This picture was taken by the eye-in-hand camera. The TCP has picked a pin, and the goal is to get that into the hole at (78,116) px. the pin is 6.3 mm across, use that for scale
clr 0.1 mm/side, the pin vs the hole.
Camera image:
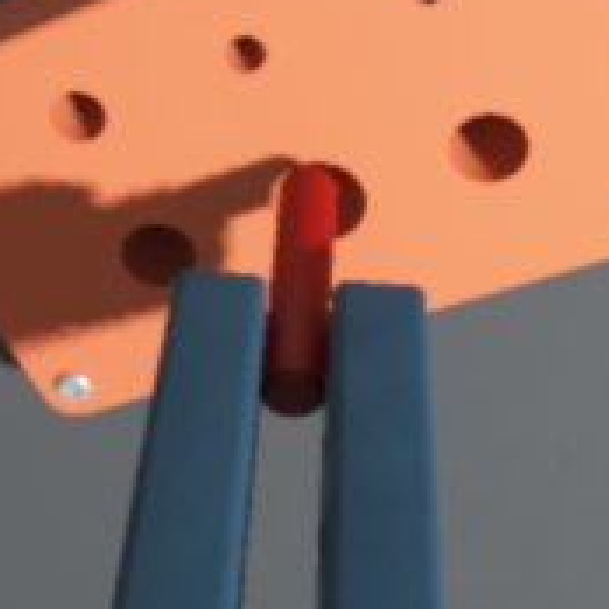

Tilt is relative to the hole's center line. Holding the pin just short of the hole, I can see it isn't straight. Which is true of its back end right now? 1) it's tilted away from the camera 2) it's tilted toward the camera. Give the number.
1
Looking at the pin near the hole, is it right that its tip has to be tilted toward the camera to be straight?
No
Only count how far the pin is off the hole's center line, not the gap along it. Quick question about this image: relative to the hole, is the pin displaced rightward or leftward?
It's displaced rightward.
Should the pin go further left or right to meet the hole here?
left
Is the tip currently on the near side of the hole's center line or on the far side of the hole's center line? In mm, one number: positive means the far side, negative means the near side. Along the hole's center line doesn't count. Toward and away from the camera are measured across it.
0.6
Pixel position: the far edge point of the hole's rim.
(74, 141)
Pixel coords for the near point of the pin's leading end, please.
(313, 168)
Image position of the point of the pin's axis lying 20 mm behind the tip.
(299, 300)
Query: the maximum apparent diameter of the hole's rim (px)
58
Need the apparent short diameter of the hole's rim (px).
49
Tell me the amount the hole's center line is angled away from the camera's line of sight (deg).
32
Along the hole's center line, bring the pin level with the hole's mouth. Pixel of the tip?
(310, 170)
